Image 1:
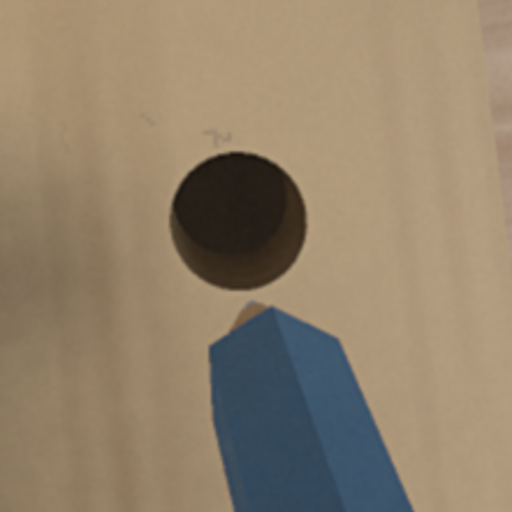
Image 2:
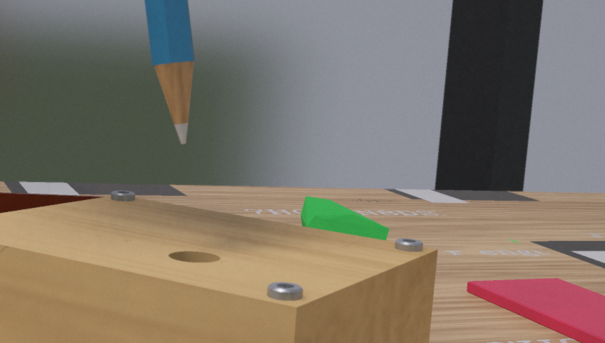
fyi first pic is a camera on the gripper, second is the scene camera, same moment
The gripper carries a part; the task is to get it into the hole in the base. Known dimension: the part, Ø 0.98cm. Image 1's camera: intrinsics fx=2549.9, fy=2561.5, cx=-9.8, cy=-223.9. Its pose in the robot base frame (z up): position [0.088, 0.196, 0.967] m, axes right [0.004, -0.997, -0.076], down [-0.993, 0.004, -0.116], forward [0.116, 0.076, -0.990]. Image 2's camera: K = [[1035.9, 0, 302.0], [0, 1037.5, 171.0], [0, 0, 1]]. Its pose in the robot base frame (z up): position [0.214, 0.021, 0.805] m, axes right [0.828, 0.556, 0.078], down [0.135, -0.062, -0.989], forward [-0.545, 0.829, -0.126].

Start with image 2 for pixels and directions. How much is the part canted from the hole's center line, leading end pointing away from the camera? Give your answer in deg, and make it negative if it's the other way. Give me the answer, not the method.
-3.9
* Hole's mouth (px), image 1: (238, 221)
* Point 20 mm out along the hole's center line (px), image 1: (243, 236)
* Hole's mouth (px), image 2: (194, 256)

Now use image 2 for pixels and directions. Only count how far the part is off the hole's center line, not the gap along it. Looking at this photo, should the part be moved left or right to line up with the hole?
It should be moved right.

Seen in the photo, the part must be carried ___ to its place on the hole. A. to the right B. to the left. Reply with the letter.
A
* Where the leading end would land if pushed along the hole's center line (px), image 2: (176, 253)
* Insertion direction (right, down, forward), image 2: [-0.08, 0.99, 0.13]
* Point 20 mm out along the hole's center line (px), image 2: (200, 164)
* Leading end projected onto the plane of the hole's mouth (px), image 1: (244, 280)
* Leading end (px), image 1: (251, 307)

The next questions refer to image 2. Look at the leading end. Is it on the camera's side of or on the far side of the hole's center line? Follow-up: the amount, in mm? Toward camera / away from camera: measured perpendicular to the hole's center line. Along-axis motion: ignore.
Far side, 2.7 mm

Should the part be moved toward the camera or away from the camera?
toward the camera
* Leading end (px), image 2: (183, 143)
